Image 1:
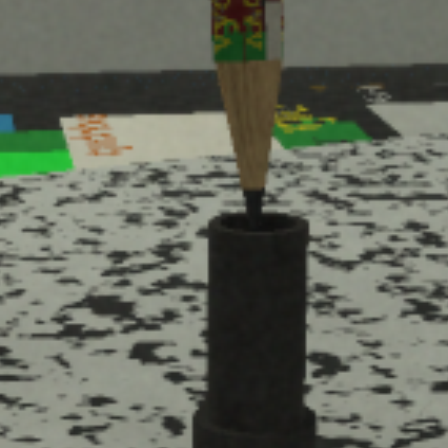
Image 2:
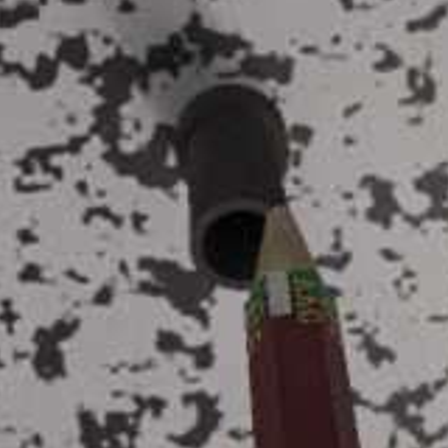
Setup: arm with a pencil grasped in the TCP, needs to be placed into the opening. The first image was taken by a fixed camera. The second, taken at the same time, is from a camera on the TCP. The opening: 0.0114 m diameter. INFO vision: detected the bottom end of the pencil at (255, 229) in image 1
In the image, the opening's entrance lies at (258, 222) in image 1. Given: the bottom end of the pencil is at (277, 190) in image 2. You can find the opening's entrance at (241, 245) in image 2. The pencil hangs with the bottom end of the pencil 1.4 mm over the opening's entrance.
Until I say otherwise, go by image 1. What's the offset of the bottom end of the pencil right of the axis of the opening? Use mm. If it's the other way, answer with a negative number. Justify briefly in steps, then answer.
Leading end at (255, 229), opening at (258, 222)
Gap along the axis ≈ 1.4 mm
Pushed straight in, it lands at (254, 239)
Its miss has a component of 3.0 px left
Scale that way ≈ 7.02 px/mm
Offset = 3.0 / 7.02 = 0.4 mm
=> -0.4

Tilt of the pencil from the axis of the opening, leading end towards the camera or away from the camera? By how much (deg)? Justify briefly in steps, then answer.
If it were straight, the pencil would be seen about 76° from end-on
It's seen about 83° from end-on
Its rear end leans 83 - 76 = 7° away from the camera, so its leading end points towards the camera
=> Towards, 7°

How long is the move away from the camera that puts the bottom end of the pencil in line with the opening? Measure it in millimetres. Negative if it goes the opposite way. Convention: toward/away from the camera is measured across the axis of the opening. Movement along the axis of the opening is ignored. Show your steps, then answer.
Image 1: leading end at (255, 229), opening at (258, 222)
Image 2: leading end at (277, 190), opening at (241, 245)
Let g be the gap along the axis, d the offset away from image 1's camera, and s the offset to the right in image 1
s ≈ -0.4 mm
In image 1 it looks -1.0 mm out along the axis: 0.97 g + 0.23 d = -1.0
In image 2 it looks -6.9 mm out along the axis: 0.49 g + 0.76 d - 0.43 s = -6.9
Solving: g = 1.4 mm, d = -10.2 mm
=> 10.2

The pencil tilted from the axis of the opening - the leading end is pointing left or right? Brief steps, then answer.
Leading end at (255, 229)
30 mm back along its center line: (247, 11)
If it were straight, that would be at (258, 13)
The difference has a component of 11.2 px left
At about 7.35 px/mm, that's 11.2 / 7.35 = 1.5 mm
Its rear end leans asin(1.5 / 30) = 3° that way, so its leading end points right
=> Right
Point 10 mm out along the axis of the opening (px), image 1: (259, 154)
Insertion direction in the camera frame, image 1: [0.02, 0.95, 0.30]
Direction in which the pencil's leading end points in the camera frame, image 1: [0.05, 0.98, 0.17]
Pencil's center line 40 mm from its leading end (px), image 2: (301, 400)
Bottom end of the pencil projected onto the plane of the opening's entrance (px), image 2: (276, 186)
